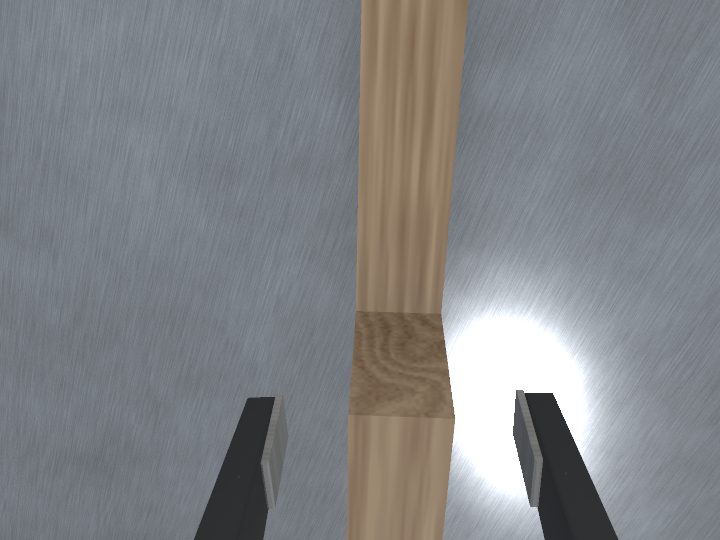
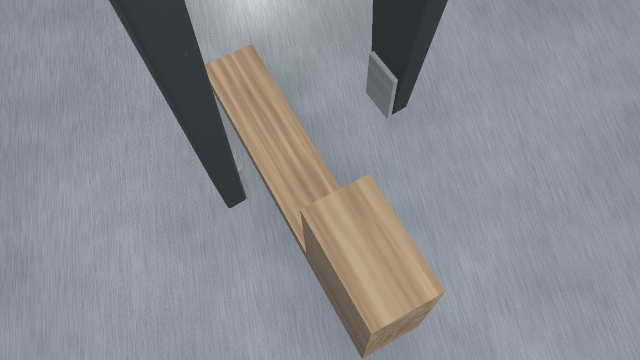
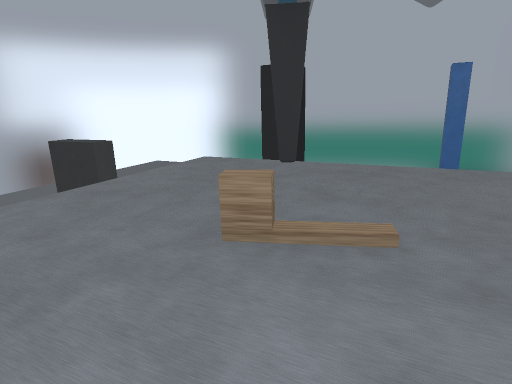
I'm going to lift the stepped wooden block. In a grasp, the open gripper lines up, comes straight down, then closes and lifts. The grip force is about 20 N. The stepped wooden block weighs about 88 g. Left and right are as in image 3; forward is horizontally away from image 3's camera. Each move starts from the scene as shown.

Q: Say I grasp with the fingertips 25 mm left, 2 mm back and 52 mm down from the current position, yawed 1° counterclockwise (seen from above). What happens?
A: It's held firmly, and lifts cleanly.

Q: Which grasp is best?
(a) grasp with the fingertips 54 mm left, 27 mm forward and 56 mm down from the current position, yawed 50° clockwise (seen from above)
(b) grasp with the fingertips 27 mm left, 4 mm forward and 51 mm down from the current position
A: (b)

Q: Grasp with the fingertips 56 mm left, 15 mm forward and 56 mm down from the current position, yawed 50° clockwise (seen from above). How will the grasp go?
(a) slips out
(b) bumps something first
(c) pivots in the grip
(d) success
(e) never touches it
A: a

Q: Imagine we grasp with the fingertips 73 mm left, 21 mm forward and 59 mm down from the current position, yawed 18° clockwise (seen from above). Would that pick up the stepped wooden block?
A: No.

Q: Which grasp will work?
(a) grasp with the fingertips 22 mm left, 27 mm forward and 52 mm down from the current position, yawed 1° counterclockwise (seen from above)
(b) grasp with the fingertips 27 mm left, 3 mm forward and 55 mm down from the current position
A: (b)

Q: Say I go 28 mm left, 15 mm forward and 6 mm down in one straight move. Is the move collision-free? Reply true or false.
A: true
